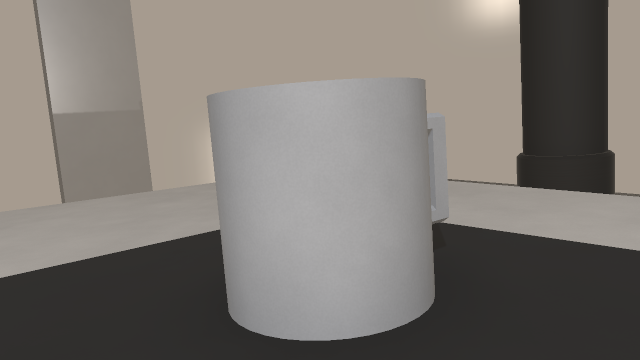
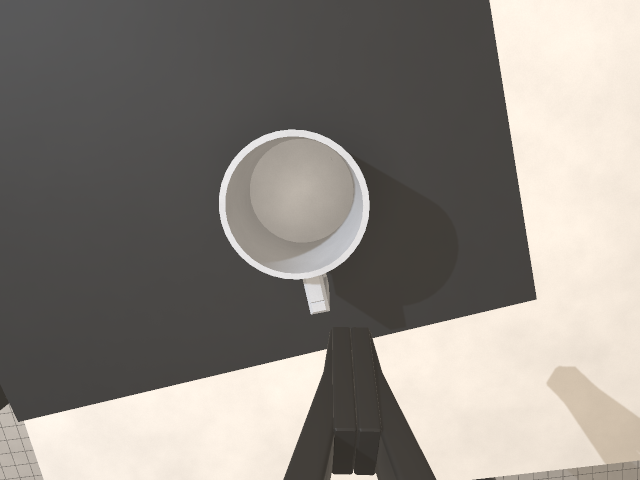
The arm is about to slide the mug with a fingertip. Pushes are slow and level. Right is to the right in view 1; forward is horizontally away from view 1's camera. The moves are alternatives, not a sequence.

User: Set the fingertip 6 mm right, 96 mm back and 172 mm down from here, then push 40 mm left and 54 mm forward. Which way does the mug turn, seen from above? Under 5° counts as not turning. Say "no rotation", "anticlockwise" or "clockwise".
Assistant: clockwise

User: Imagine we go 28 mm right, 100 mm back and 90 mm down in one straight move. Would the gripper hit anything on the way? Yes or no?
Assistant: No

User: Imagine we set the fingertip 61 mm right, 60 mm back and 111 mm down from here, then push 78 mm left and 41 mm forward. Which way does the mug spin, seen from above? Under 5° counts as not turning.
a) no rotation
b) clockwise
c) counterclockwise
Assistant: c
